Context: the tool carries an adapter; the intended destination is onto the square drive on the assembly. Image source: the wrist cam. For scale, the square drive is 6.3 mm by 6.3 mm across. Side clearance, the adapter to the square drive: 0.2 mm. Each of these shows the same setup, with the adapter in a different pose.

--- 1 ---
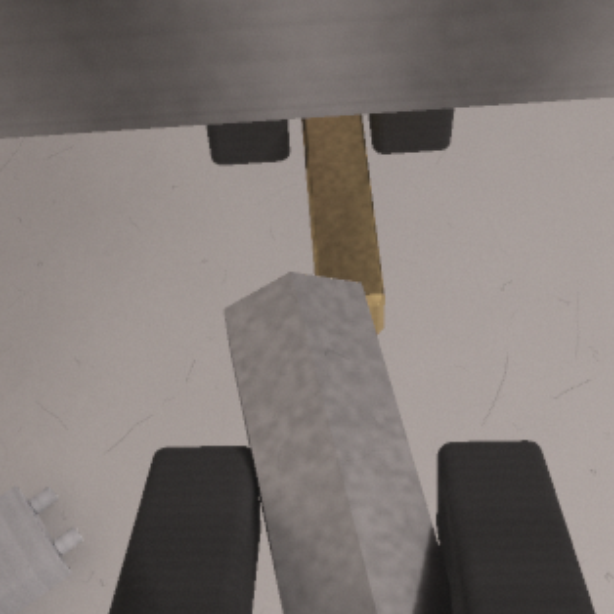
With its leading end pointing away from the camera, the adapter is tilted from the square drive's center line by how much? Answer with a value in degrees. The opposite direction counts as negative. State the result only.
0.1
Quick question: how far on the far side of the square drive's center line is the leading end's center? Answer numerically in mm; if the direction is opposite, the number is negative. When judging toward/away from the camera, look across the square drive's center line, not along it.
-3.3
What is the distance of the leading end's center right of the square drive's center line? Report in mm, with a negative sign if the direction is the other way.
-5.4
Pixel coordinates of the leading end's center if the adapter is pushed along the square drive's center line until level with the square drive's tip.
[293, 307]
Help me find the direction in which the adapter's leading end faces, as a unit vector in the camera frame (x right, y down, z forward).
[-0.22, -0.77, 0.59]

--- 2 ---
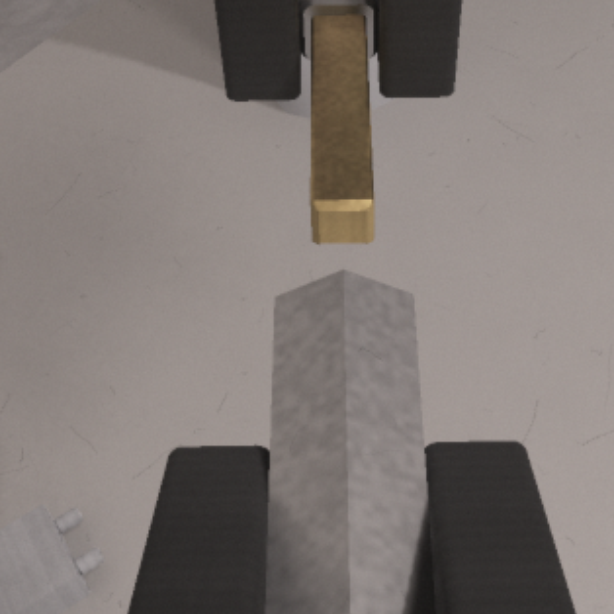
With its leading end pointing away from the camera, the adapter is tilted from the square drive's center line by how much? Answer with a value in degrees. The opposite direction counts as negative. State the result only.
0.0
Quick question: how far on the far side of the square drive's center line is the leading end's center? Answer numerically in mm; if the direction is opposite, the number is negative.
0.0
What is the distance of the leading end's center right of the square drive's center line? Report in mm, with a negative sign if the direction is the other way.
0.0
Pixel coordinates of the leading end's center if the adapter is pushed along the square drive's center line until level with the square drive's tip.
[342, 227]
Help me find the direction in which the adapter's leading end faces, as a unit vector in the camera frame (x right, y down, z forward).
[-0.01, -0.75, 0.66]
